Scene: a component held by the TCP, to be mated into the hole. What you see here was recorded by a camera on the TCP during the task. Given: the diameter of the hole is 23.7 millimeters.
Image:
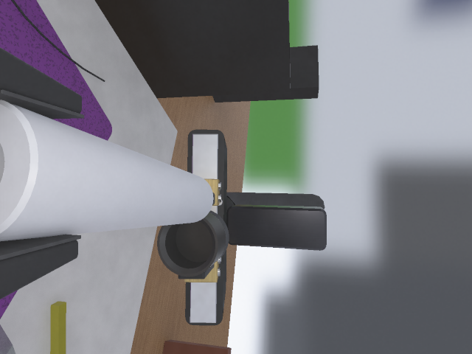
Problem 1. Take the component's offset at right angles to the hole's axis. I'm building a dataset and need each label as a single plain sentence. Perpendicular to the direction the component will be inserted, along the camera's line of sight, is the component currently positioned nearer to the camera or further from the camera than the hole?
It is positioned nearer to the camera.
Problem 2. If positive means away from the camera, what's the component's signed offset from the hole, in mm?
-8 mm
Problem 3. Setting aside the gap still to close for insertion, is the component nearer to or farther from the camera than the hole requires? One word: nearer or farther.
nearer
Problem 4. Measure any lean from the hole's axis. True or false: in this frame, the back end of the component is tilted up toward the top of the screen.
True
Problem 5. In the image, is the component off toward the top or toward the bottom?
Top
